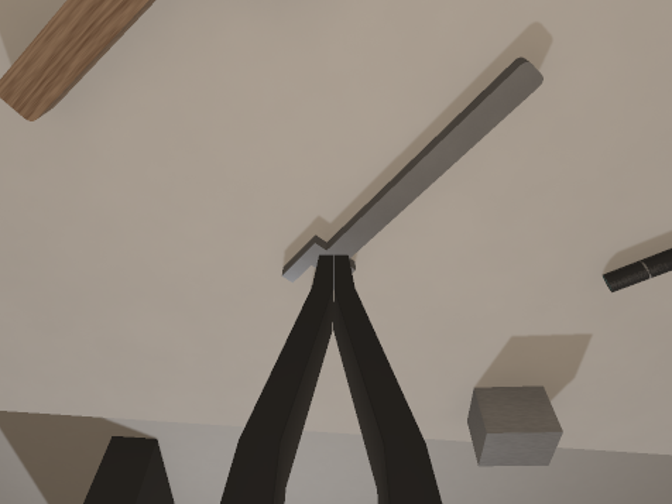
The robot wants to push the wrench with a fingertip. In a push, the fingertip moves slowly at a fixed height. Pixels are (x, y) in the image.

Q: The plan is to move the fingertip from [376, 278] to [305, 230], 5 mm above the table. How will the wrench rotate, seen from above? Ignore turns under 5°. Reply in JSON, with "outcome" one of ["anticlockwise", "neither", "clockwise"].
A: {"outcome": "clockwise"}
